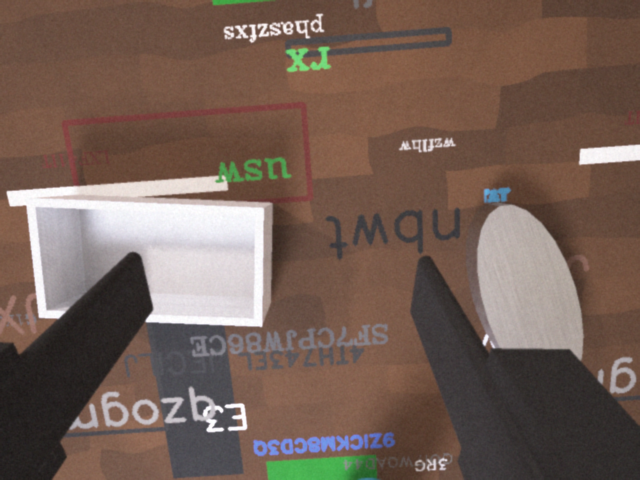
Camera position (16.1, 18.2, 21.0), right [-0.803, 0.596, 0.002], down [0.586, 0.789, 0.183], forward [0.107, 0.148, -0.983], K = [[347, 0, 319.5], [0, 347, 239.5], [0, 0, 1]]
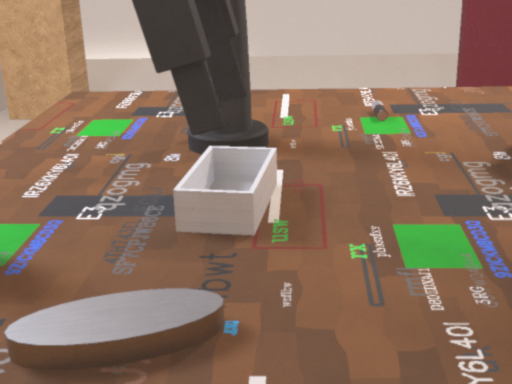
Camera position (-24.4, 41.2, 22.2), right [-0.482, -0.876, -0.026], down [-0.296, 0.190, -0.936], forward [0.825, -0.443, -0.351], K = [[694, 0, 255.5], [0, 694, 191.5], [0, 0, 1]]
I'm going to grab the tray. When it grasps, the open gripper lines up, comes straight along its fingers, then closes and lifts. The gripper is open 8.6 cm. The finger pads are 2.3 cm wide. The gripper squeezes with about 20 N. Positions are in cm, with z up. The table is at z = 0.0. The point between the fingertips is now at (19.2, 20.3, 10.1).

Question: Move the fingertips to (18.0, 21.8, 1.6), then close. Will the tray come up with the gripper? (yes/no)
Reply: yes
